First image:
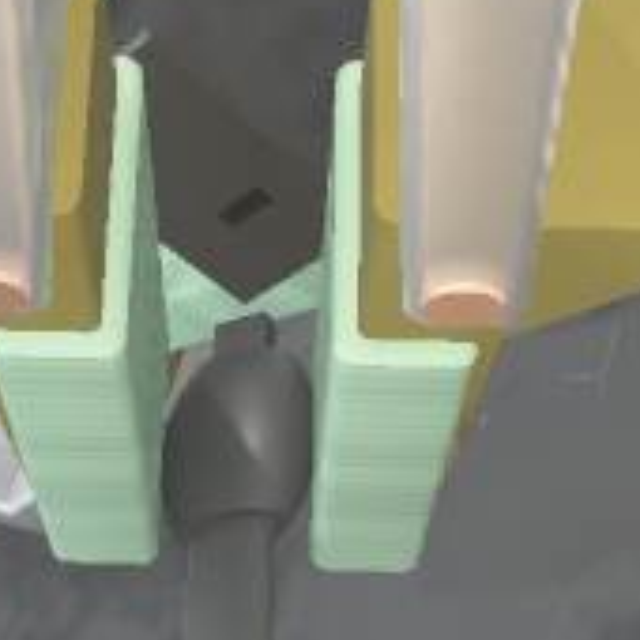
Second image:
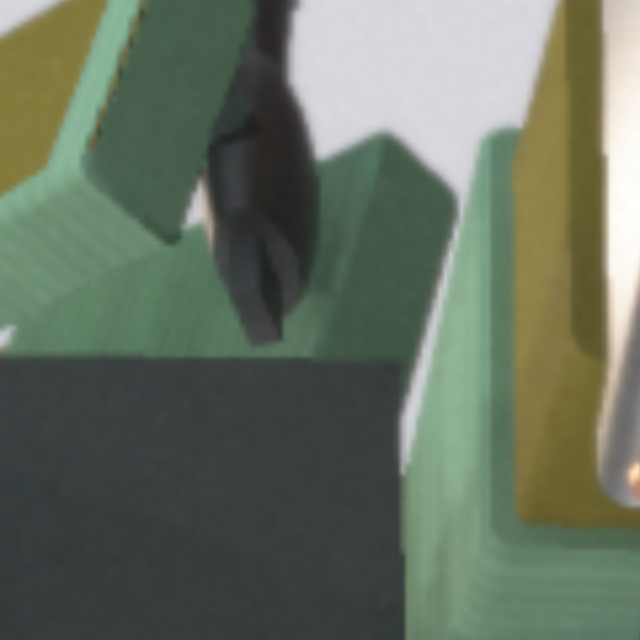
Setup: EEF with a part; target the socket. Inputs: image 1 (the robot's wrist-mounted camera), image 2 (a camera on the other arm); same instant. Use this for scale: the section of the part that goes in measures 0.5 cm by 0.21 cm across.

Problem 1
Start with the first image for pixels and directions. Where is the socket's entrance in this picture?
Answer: (245, 207)
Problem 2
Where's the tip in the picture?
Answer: (245, 324)
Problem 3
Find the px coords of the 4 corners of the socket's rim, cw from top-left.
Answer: (216, 214), (257, 186), (275, 201), (233, 228)
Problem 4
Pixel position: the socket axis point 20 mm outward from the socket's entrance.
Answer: (234, 372)
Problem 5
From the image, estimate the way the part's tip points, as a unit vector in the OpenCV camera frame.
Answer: [0.06, -0.79, 0.61]
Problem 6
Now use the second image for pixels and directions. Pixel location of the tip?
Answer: (254, 318)
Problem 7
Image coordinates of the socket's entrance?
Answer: (230, 468)
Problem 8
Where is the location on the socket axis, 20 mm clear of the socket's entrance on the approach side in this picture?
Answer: (240, 255)
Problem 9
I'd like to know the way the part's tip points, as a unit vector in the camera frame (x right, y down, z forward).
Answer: [-0.06, 0.78, -0.62]
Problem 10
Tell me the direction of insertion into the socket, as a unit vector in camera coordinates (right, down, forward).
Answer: [-0.06, 0.78, -0.62]
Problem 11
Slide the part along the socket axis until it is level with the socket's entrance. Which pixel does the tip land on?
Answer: (248, 467)
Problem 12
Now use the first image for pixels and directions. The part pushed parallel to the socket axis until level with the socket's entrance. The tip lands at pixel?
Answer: (252, 214)
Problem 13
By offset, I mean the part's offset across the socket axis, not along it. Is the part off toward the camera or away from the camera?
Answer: away from the camera
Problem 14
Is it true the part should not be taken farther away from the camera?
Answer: Yes
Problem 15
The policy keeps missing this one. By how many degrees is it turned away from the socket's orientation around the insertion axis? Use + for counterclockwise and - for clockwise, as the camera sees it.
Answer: -18.6°
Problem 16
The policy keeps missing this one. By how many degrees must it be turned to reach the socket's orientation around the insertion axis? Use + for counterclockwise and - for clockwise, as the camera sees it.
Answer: 18.6°
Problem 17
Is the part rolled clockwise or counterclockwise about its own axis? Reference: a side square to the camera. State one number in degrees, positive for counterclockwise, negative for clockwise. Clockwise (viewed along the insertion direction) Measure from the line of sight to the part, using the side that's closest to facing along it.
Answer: 27.1
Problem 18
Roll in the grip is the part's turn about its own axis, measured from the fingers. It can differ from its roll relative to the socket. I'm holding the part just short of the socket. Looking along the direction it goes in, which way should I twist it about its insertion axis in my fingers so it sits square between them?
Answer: Clockwise
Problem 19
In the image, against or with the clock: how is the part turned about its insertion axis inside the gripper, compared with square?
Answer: against the clock
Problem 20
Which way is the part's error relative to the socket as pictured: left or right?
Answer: Right
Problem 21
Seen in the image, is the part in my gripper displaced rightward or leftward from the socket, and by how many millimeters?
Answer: Rightward, 0.7 mm
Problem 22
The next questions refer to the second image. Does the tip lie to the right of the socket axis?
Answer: Yes
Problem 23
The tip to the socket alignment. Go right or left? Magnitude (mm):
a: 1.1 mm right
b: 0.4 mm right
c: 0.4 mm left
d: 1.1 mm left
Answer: d
